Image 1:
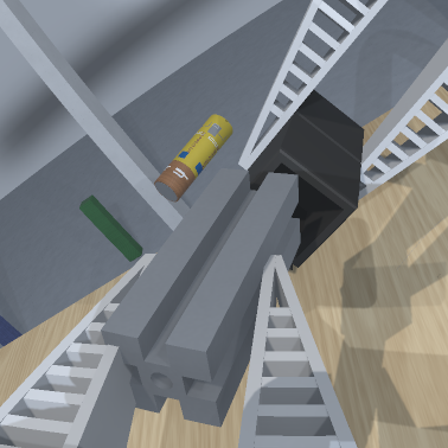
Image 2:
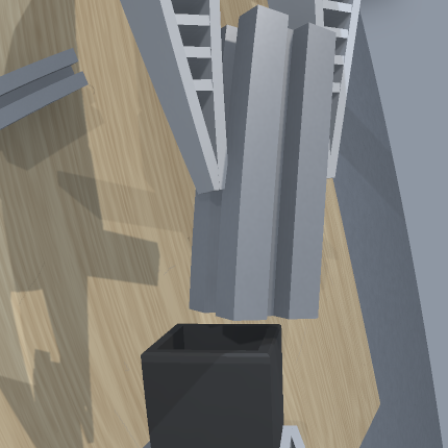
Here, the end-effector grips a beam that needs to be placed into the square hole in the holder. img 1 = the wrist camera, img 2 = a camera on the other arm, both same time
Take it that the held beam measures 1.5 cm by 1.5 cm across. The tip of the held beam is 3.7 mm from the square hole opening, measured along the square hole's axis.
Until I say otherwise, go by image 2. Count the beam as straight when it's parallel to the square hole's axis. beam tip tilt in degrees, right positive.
-5

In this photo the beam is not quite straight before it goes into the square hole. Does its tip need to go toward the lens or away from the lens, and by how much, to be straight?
Away from the lens, 5°

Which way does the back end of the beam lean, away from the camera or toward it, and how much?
Away from the camera, 5 degrees.

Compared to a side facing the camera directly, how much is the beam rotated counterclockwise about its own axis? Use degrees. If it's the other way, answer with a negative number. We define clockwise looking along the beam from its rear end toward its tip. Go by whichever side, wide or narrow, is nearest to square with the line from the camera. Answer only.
+31
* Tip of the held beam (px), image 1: [261, 205]
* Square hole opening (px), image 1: [289, 212]
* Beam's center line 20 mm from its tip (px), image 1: [226, 266]
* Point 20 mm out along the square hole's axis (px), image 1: [272, 269]
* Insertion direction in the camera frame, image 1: [0.09, -0.40, 0.91]
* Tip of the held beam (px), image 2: [251, 313]
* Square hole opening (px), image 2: [216, 336]
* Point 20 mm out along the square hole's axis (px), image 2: [212, 211]
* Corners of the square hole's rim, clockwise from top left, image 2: [156, 349], [183, 325], [269, 325], [258, 350]
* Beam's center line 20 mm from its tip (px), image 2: [259, 187]
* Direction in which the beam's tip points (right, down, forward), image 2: [-0.06, 0.99, 0.10]
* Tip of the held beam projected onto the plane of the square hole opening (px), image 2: [252, 336]
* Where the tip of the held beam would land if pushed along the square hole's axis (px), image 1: [264, 197]
